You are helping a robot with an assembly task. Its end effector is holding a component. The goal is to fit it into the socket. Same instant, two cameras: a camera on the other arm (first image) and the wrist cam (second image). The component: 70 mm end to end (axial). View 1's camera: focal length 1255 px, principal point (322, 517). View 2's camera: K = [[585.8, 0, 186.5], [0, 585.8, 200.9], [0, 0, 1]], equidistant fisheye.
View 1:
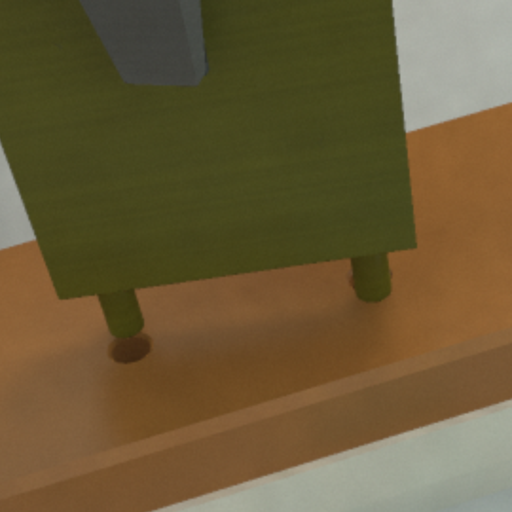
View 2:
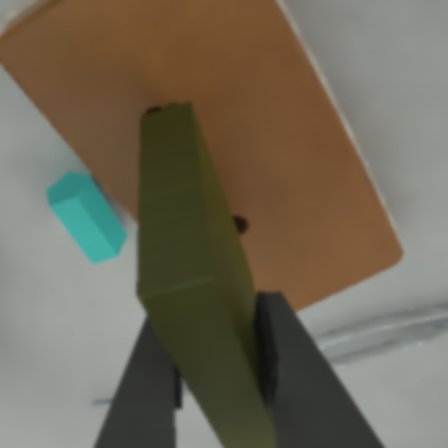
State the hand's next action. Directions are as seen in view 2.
Roll the component 14° anticlockwise, as seen from its back end. Then guide it straight in.
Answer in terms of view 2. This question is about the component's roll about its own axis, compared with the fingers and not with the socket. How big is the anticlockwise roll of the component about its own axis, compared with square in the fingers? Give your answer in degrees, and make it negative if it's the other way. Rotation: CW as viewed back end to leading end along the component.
18
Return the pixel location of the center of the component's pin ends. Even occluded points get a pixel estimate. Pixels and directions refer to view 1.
(250, 311)
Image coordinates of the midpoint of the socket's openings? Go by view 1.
(250, 311)
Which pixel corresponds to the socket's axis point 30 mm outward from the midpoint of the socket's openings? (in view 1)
(214, 155)
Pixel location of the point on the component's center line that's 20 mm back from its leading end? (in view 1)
(226, 211)
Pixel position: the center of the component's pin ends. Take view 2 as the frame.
(198, 176)
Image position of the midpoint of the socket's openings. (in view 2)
(199, 176)
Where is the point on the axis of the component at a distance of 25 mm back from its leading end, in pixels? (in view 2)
(206, 235)
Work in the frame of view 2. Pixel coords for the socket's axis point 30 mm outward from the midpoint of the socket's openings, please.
(208, 248)
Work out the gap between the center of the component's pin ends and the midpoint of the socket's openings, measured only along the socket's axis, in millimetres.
0.2
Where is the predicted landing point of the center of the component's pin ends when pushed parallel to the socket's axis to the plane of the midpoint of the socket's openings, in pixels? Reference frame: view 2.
(198, 176)
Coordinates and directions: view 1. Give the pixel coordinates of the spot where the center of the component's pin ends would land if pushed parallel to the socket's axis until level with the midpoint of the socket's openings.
(250, 311)
